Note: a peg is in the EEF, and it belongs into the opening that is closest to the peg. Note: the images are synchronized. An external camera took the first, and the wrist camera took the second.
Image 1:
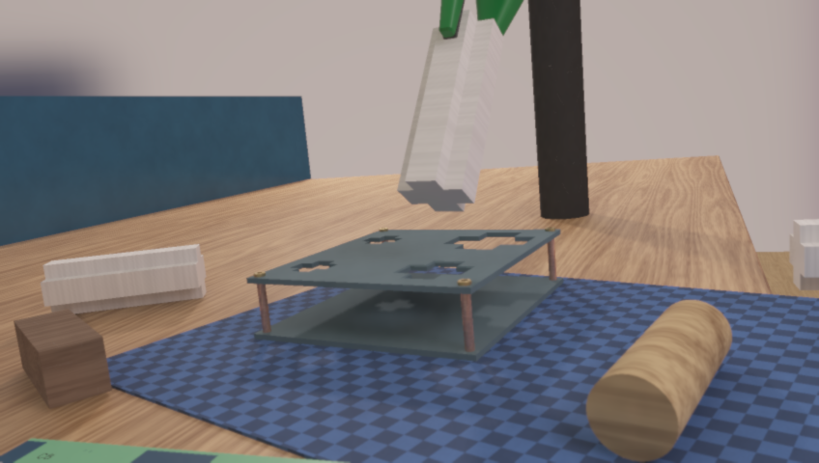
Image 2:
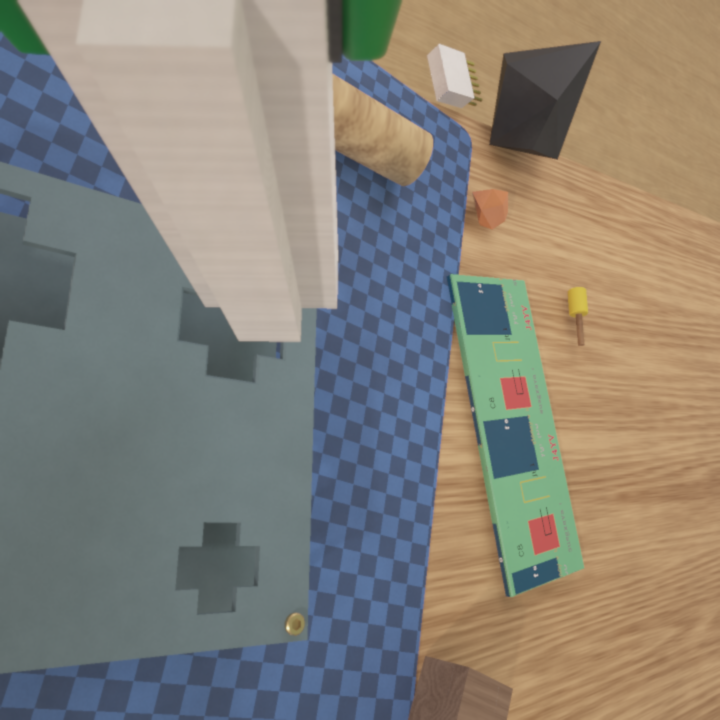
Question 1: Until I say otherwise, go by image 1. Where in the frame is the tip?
(435, 197)
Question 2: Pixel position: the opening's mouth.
(433, 269)
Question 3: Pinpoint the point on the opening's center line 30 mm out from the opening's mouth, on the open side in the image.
(429, 215)
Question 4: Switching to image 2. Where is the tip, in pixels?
(272, 279)
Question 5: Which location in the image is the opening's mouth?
(235, 325)
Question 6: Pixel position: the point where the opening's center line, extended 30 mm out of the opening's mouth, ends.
(274, 299)
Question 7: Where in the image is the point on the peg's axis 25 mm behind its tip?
(261, 239)
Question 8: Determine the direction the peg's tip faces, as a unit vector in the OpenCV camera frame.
[-0.02, 0.29, 0.96]
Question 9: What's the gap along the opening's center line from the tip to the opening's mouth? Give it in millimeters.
39 mm
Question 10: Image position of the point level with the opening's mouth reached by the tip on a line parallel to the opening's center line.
(222, 316)
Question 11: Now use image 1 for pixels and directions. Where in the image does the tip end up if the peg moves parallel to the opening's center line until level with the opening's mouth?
(441, 267)
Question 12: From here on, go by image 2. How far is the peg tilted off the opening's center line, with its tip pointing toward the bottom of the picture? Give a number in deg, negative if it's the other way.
1
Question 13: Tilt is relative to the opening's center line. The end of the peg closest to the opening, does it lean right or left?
It leans right.
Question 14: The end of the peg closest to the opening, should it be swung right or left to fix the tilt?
It should be swung left.
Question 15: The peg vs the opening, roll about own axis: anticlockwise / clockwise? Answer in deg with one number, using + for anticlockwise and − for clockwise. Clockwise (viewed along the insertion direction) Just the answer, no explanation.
0
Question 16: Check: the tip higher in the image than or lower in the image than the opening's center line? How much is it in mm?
2 mm higher
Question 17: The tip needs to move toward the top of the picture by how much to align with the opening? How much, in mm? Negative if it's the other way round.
-2
